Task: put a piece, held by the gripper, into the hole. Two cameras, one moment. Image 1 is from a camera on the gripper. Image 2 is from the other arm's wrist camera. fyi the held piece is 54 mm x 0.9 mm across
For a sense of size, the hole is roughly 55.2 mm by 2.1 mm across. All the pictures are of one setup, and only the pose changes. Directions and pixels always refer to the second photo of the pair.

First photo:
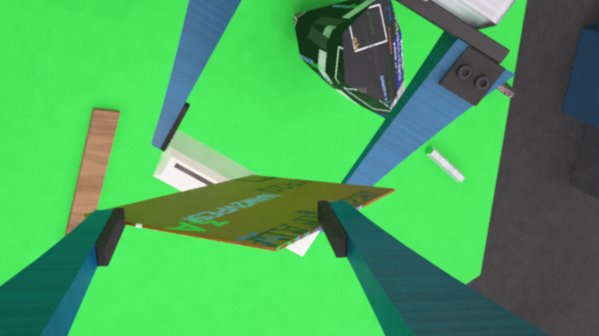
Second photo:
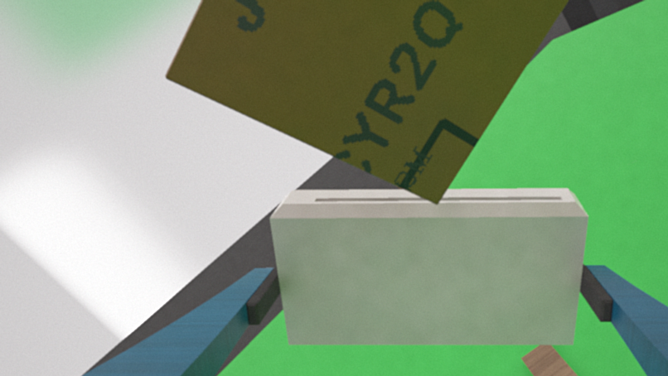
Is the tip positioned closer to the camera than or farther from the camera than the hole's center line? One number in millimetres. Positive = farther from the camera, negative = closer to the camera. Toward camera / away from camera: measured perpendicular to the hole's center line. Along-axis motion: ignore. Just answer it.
-23
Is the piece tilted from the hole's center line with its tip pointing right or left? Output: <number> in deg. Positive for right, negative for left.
-34
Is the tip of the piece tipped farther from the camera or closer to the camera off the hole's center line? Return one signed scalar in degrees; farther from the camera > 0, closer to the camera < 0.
-8
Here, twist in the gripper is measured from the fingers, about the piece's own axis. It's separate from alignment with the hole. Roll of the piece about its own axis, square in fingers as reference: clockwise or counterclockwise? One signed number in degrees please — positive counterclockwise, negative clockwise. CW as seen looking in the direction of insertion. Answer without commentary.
-3
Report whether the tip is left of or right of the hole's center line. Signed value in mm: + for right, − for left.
-21
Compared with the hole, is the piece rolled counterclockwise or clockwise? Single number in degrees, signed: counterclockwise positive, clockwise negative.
+32

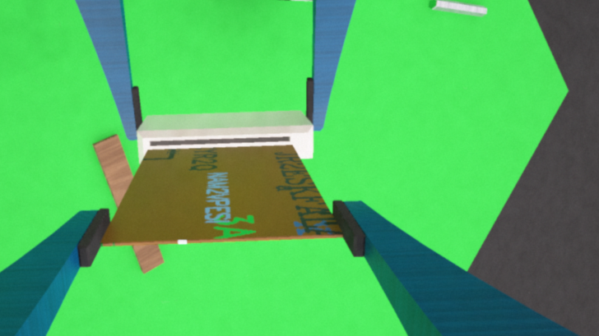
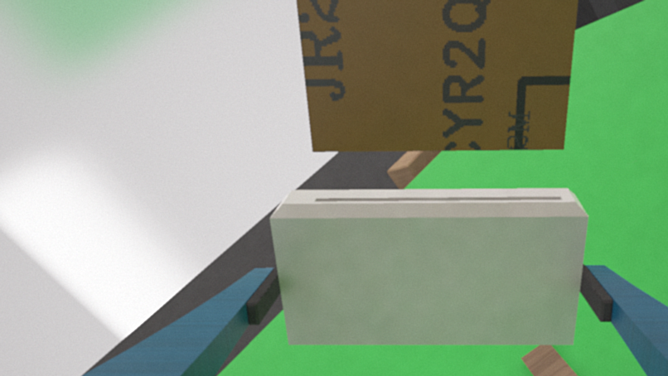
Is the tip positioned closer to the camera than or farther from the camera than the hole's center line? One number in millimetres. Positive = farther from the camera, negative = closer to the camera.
0
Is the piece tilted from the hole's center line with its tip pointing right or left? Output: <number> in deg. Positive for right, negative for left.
0
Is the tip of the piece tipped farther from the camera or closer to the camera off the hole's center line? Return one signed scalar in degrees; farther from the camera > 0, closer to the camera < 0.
0
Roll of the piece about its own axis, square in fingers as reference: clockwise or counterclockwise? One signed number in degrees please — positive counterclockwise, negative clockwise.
0
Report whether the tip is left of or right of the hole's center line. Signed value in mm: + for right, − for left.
0
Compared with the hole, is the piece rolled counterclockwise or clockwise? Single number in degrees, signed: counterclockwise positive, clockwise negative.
0

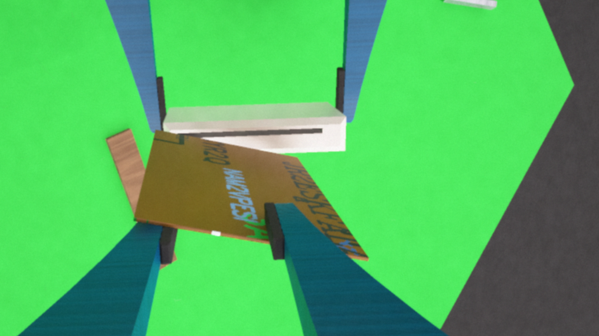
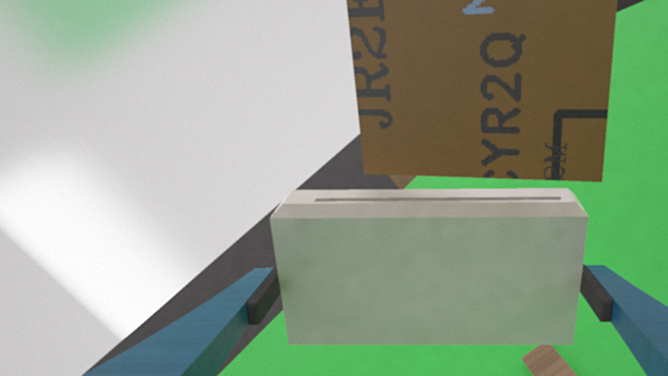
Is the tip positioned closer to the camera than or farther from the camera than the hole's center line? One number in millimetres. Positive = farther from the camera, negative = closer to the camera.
+3
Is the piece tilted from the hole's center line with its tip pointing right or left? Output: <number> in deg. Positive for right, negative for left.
+2
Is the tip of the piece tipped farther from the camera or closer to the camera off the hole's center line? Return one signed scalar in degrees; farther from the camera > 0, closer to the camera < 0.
-1
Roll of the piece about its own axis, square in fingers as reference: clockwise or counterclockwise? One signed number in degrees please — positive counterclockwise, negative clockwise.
-14
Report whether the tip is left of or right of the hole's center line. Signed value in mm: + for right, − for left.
+9
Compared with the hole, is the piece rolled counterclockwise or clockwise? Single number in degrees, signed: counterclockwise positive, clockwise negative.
-14

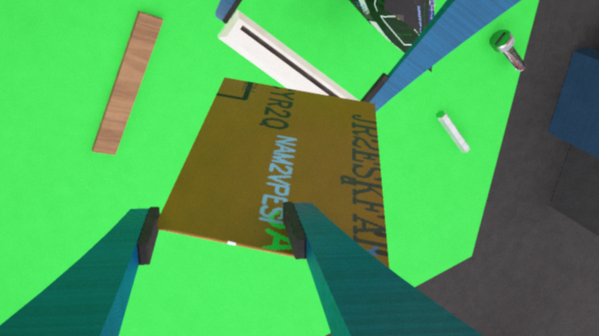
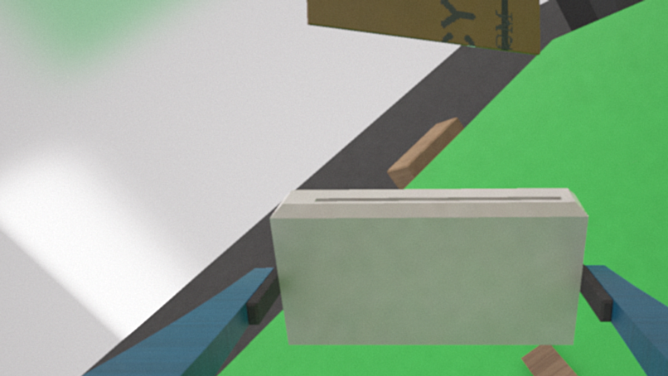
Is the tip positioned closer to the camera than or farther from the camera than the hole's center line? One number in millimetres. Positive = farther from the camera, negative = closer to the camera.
+7
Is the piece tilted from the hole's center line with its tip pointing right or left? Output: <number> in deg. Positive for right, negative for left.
0
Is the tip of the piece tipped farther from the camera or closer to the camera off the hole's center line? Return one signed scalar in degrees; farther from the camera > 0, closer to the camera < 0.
-22
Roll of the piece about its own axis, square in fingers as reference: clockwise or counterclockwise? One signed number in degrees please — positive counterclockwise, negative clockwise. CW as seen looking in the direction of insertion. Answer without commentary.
-7
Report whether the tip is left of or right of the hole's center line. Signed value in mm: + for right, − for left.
0
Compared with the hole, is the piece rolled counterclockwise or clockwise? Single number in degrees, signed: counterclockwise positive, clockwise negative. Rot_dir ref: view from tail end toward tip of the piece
+28
